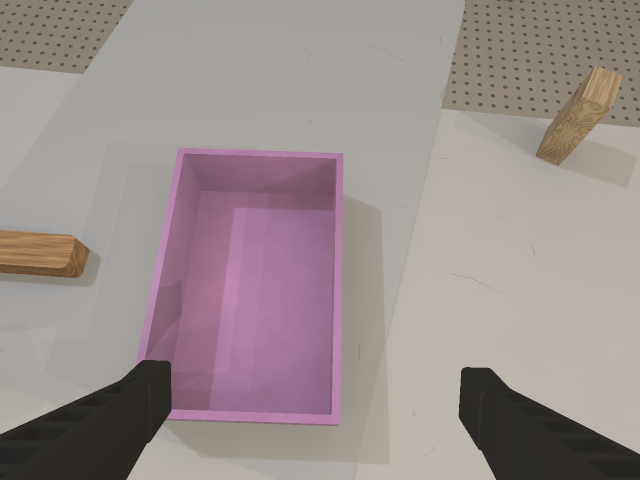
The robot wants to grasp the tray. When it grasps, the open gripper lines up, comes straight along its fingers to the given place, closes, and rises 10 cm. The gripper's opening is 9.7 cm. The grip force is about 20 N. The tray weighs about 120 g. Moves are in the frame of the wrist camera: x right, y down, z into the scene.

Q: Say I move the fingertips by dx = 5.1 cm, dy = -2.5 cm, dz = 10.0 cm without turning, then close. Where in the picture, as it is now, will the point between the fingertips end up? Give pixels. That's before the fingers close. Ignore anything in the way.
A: (407, 284)

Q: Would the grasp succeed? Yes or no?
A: Yes
